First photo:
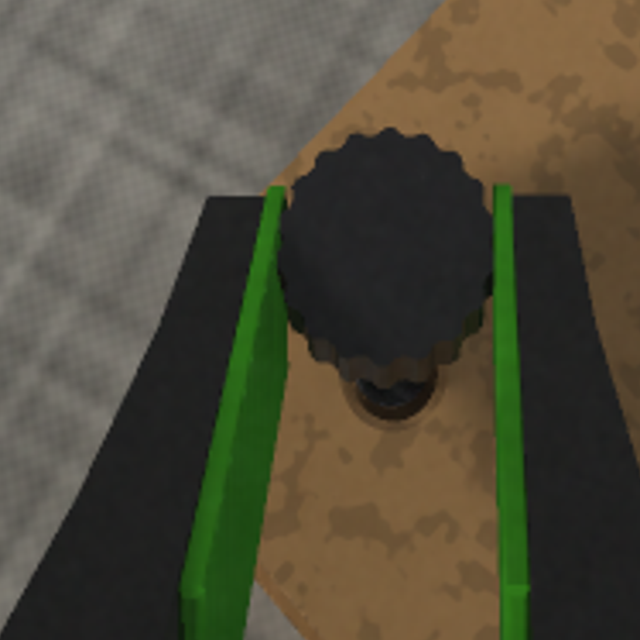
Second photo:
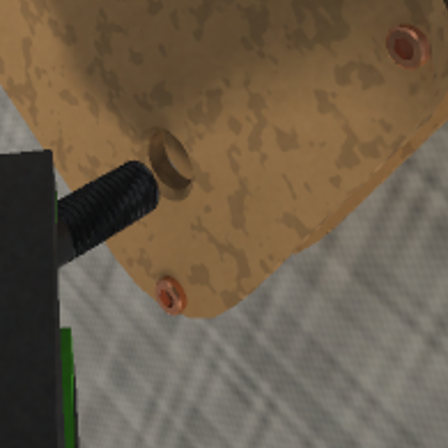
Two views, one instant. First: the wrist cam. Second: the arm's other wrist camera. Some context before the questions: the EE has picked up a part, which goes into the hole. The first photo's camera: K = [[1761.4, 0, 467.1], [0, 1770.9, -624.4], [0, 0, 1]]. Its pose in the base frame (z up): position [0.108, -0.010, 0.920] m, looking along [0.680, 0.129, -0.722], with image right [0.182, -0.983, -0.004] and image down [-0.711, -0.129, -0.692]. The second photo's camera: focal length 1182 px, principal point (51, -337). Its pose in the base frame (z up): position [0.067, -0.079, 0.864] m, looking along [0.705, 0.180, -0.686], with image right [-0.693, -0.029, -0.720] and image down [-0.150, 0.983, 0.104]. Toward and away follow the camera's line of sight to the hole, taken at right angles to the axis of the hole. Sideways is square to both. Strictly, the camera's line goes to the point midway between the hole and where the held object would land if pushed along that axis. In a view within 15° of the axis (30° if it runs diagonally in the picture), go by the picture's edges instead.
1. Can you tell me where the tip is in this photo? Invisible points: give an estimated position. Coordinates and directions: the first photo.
(391, 365)
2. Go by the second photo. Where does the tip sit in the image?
(141, 185)
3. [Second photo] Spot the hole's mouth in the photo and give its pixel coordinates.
(164, 163)
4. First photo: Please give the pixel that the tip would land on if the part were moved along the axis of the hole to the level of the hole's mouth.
(393, 385)
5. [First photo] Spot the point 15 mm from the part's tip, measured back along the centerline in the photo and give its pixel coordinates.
(388, 307)
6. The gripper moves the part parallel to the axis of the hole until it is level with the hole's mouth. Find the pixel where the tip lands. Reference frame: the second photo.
(172, 166)
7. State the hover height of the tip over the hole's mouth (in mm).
5.4
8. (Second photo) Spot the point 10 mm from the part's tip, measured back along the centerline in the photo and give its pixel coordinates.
(80, 221)
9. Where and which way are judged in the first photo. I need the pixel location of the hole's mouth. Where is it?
(394, 369)
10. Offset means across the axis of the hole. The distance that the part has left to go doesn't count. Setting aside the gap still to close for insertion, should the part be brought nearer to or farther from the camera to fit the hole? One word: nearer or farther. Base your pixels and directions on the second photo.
farther
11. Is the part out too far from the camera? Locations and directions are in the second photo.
No
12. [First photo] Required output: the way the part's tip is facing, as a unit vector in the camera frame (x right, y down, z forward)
[-0.02, 0.68, 0.73]
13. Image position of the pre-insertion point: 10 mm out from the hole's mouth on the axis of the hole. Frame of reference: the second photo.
(106, 198)
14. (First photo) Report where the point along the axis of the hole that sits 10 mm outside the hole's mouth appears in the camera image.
(389, 331)
